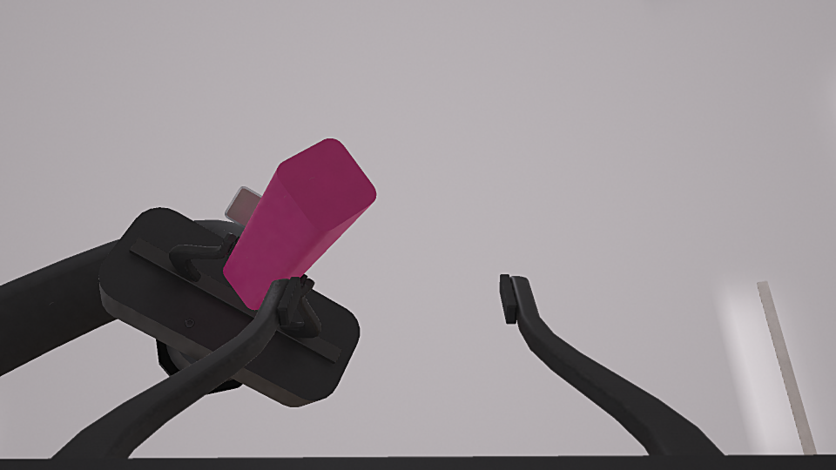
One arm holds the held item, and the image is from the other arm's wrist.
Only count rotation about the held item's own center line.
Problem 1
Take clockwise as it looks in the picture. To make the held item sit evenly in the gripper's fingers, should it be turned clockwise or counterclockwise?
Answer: Counterclockwise
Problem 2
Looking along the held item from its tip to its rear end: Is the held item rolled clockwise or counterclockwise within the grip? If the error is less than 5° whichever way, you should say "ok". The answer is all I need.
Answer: Clockwise
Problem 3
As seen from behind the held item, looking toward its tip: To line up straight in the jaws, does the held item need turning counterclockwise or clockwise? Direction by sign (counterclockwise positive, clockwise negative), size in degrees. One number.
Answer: -25
